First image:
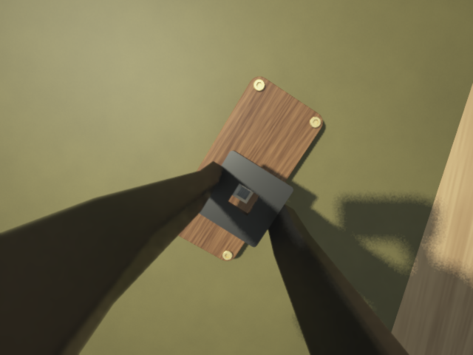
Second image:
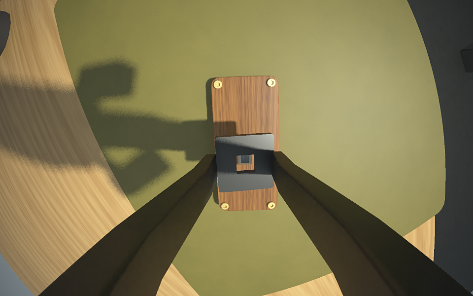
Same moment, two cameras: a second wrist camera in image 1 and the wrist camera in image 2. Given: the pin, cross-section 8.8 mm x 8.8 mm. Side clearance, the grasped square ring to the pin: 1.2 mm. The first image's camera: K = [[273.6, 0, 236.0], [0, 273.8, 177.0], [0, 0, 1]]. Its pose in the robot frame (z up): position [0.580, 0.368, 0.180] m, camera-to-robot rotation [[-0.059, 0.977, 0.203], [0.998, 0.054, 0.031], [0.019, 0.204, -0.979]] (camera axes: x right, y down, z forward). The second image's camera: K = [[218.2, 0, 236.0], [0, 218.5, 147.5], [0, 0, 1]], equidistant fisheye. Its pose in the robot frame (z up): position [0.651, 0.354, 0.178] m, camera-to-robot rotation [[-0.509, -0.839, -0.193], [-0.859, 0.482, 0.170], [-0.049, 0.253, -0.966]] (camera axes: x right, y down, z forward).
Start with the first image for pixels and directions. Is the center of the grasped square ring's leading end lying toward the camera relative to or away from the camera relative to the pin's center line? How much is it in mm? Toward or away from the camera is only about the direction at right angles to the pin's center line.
Away, 0.4 mm

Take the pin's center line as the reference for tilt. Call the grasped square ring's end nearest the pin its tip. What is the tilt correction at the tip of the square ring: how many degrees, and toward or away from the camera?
6° toward the camera

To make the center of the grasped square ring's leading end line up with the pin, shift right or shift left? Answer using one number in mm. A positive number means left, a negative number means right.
-0.2

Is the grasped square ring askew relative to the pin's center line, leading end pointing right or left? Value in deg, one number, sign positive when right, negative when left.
+6

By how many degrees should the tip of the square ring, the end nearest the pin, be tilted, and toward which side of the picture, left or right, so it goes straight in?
6° to the left
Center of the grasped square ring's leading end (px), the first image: (244, 197)
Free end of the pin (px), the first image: (243, 193)
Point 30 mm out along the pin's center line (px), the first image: (247, 212)
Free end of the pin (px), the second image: (245, 158)
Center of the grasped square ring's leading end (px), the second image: (244, 161)
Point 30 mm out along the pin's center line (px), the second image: (244, 176)
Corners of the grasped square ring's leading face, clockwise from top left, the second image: (214, 135), (272, 132), (271, 184), (218, 189)
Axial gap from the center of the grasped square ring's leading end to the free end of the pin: 6.9 mm
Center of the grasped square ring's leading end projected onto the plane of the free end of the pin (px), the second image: (244, 158)
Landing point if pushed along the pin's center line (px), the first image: (243, 194)

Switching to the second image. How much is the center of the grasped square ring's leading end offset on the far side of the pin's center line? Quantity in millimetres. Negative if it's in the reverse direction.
-0.4
